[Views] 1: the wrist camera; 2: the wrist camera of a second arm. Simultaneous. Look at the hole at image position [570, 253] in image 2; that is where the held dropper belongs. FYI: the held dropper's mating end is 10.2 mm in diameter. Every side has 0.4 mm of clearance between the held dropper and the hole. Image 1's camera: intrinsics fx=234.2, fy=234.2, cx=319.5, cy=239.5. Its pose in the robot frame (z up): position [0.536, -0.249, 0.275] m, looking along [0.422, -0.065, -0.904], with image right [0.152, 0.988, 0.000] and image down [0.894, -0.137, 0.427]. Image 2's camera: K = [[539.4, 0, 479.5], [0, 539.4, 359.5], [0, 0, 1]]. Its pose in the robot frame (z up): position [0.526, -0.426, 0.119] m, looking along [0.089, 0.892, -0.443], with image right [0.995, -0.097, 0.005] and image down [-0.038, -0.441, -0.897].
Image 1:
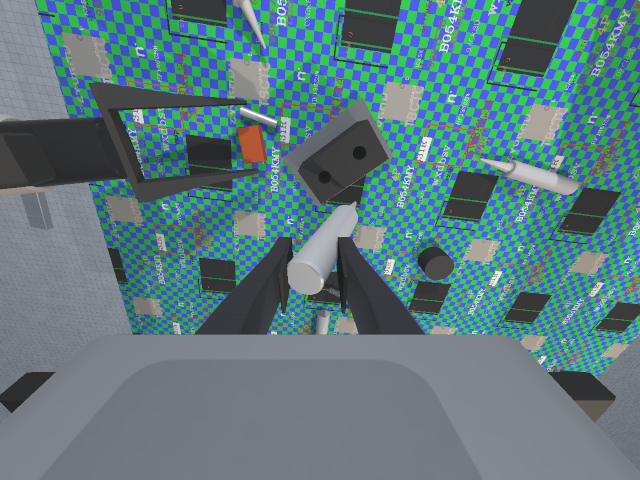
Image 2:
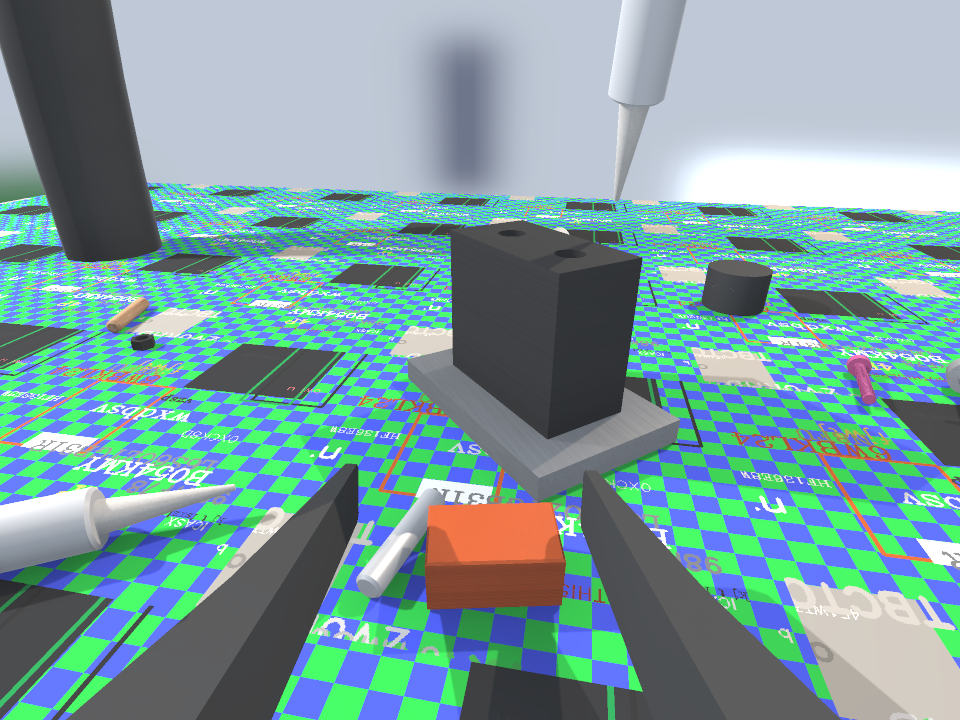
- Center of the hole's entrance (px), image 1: (324, 177)
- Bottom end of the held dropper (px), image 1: (355, 202)
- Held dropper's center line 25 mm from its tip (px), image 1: (349, 211)
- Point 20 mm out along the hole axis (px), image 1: (325, 182)
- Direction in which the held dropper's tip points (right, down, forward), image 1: [0.32, -0.41, 0.85]
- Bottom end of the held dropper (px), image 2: (616, 200)
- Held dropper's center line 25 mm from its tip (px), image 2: (629, 131)
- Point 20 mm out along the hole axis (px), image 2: (575, 192)
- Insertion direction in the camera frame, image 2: [-0.01, 0.90, 0.44]
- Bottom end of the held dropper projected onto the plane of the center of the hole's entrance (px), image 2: (612, 236)
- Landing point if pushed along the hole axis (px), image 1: (353, 198)
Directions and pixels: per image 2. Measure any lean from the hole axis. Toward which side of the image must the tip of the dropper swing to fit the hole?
Right
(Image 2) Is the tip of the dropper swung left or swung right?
It's swung left.
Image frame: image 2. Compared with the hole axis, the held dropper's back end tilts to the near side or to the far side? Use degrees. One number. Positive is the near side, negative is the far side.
18
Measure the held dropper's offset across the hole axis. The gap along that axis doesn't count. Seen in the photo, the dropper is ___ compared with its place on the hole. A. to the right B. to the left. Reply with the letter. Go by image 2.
A
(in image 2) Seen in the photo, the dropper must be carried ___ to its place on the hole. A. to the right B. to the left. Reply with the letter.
B
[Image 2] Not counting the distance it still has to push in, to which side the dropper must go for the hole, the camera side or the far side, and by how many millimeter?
To the camera side, 28 mm.
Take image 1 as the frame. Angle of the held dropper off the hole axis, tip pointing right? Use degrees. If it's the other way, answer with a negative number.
19
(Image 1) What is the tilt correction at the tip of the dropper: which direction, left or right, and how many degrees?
Left, 19°
